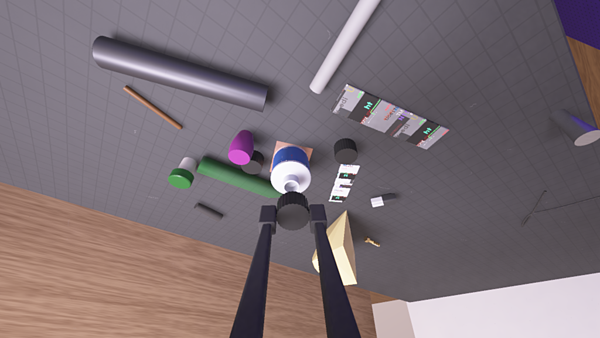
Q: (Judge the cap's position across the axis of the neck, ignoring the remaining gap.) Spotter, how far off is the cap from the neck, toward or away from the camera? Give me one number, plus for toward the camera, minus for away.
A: +12 mm
